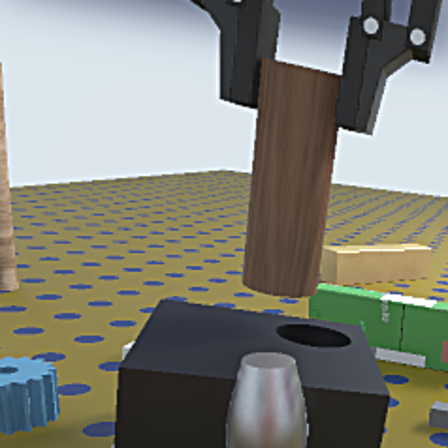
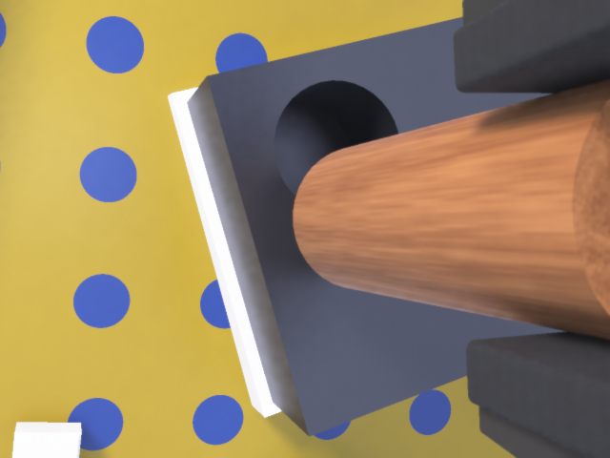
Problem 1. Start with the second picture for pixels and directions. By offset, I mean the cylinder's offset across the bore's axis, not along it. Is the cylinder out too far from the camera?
No

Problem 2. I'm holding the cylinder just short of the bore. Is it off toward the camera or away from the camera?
It's off toward the camera.

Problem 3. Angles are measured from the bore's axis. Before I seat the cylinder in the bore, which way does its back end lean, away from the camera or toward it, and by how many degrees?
Away from the camera, by 3 degrees.

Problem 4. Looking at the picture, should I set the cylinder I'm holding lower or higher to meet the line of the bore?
higher
